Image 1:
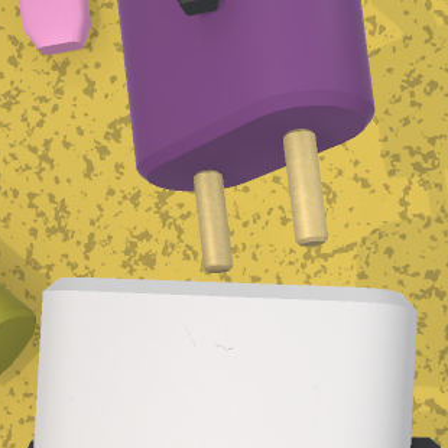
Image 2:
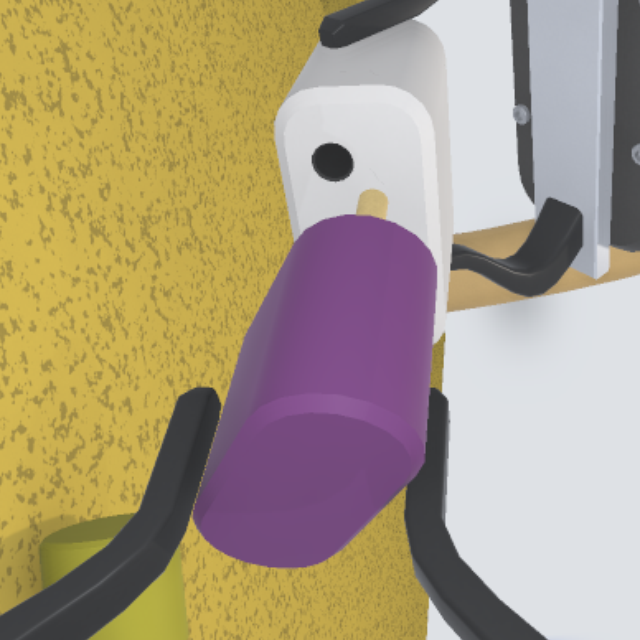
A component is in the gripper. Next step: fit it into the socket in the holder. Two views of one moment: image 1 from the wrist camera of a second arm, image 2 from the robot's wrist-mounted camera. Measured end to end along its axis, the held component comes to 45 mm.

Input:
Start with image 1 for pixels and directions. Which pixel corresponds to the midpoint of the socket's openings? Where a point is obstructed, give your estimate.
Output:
(274, 294)
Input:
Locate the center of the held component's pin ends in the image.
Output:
(262, 258)
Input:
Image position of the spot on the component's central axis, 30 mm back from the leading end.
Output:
(238, 53)
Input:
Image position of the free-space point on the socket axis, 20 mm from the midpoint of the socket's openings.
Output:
(281, 156)
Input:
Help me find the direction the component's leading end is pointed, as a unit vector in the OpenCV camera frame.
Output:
[0.12, 0.99, -0.04]
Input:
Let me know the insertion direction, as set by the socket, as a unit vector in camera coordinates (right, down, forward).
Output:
[-0.05, 1.00, -0.02]
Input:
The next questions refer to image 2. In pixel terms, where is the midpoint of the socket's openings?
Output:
(340, 217)
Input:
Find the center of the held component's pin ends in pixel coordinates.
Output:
(348, 240)
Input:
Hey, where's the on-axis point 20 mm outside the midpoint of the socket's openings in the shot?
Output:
(317, 288)
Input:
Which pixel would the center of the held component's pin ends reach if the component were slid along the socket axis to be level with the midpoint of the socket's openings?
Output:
(353, 225)
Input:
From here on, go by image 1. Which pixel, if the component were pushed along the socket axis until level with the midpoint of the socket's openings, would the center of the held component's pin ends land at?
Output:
(260, 292)
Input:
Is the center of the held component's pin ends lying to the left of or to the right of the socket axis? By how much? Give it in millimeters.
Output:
left, 1.9 mm
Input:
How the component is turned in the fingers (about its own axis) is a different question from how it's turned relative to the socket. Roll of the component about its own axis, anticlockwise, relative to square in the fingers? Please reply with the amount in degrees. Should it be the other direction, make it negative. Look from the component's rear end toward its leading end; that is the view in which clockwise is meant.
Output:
-31
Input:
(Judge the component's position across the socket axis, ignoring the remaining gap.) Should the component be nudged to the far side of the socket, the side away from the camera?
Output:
Yes
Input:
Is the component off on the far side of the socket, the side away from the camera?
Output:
No
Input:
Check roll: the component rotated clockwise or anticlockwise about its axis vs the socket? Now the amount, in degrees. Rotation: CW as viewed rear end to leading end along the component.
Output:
clockwise, 31°
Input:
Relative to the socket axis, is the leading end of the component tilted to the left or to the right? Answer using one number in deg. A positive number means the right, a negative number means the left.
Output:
10
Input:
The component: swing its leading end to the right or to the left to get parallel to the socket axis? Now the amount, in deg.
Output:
left, 10°
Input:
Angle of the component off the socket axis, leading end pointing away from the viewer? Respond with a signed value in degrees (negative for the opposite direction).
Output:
-2
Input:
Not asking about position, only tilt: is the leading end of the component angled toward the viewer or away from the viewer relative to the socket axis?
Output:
toward
